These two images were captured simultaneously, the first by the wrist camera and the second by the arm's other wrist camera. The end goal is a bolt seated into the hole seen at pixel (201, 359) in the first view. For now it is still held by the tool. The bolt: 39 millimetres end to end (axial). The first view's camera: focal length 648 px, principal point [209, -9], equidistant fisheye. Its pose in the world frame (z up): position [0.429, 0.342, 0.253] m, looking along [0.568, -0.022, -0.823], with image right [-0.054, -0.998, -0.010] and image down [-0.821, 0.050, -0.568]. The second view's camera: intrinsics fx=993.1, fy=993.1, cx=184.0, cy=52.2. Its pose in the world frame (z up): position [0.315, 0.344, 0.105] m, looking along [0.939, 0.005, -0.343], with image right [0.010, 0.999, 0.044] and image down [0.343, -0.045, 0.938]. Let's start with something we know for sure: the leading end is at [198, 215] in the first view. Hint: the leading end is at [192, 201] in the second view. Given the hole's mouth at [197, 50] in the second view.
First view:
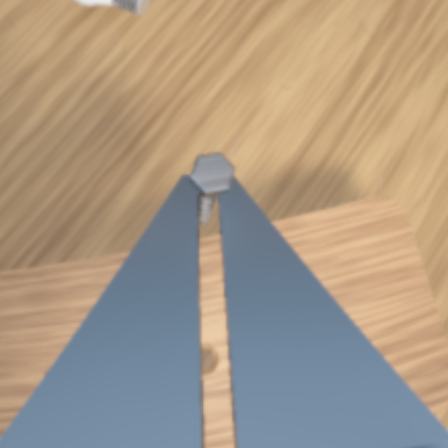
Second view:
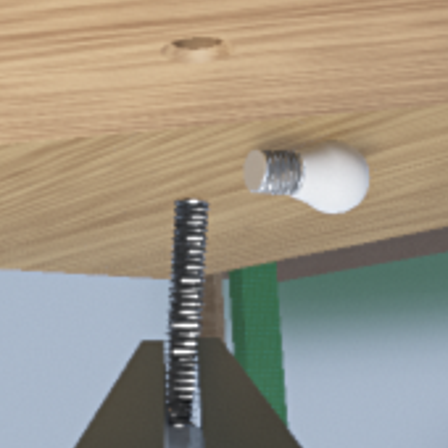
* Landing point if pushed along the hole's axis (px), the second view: [188, 134]
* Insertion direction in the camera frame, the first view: [0.01, 0.57, 0.82]
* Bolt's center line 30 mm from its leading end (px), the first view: [209, 183]
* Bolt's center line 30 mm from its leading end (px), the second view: [179, 393]

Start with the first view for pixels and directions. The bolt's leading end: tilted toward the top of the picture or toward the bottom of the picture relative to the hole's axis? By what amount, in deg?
0°
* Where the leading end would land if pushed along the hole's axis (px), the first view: [199, 225]

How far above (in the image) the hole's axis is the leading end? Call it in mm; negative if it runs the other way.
+40.7

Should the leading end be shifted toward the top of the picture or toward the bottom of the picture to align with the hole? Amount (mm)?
Down, 40.7 mm
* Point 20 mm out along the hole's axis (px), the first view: [200, 356]
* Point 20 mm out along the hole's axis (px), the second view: [205, 202]

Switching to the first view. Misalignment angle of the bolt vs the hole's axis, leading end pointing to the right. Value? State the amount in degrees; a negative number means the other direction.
-6
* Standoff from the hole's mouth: 11.6 mm
